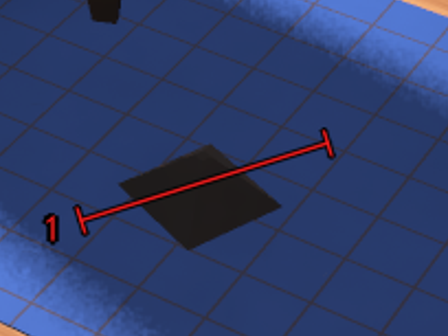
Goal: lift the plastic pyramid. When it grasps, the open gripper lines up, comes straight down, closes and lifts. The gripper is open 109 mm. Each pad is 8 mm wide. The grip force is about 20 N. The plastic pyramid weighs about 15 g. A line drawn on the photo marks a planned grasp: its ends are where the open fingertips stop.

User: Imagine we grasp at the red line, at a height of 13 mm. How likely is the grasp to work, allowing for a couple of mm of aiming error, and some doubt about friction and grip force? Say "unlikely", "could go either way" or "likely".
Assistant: unlikely
